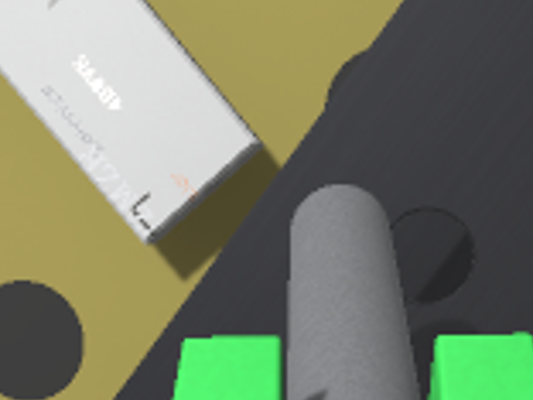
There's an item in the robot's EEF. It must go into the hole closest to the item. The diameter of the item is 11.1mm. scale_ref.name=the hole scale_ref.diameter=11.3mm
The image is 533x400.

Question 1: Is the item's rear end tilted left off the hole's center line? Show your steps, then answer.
Tip at (340, 234)
30 mm back along its center line: (347, 333)
If it were straight, that would be at (316, 233)
The difference has a component of 30.1 px right
At about 10.9 px/mm, that's 30.1 / 10.9 = 2.8 mm
Its rear end leans asin(2.8 / 30) = 5° that way, so its tip points left
=> No
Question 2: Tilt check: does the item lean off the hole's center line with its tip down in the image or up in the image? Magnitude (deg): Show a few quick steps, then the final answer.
Tip at (340, 234)
30 mm back along its center line: (347, 333)
If it were straight, that would be at (316, 233)
The difference has a component of 100.1 px down in the image
At about 11.15 px/mm, that's 100.1 / 11.15 = 9.0 mm
Its rear end leans asin(9.0 / 30) = 17° that way, so its tip points up in the image
=> 17 degrees up
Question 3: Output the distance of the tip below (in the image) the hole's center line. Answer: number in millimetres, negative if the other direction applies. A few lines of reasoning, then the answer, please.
Tip at (340, 234), hole at (427, 257)
Gap along the axis ≈ 18.8 mm
Pushed straight in, it lands at (351, 234)
Its miss has a component of 22.8 px up in the image
Scale that way ≈ 8.24 px/mm
Offset = 22.8 / 8.24 = 2.8 mm
=> -2.8
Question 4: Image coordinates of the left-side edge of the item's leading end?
(290, 235)
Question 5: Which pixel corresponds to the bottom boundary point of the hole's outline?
(426, 303)
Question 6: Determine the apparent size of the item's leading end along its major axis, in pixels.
99
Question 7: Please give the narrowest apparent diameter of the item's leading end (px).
97
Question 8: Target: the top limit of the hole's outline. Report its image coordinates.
(428, 210)
